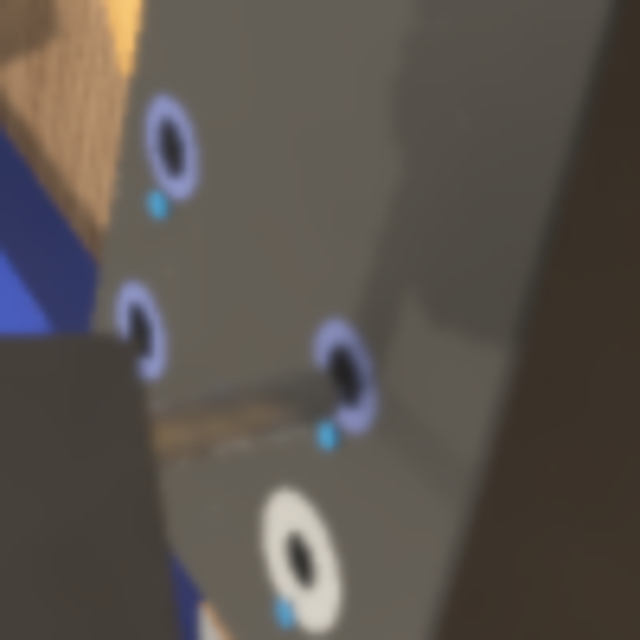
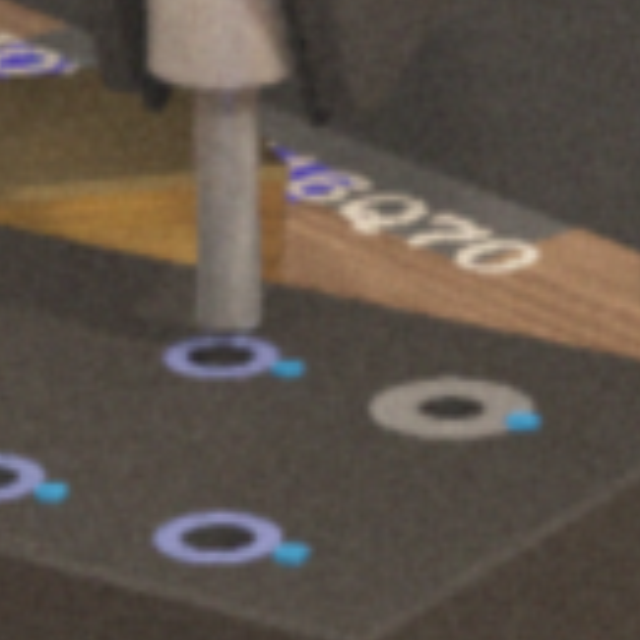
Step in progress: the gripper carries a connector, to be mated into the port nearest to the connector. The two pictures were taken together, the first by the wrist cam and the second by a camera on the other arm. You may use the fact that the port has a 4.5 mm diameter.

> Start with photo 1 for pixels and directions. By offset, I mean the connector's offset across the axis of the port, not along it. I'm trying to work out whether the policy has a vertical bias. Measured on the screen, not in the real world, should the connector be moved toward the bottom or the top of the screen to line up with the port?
Top
